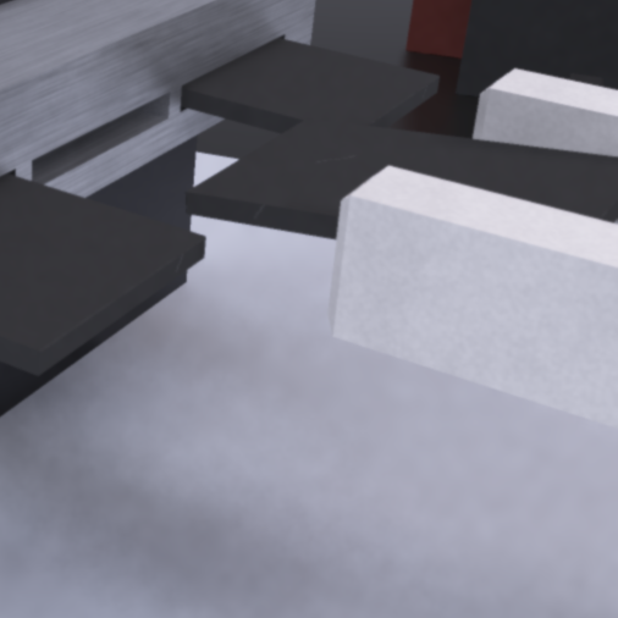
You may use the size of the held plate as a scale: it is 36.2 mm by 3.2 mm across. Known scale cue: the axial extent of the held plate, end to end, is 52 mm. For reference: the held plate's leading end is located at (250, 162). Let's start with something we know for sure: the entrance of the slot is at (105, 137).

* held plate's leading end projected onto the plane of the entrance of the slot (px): (110, 123)

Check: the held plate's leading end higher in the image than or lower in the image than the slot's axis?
higher

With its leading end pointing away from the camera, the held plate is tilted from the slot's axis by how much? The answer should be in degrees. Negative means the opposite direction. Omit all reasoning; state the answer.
4
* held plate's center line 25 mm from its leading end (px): (411, 186)

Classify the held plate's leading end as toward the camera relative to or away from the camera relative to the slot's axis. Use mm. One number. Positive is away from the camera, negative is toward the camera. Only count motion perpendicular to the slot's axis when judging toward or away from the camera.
0
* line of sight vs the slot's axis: 60 degrees
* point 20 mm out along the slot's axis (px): (218, 170)
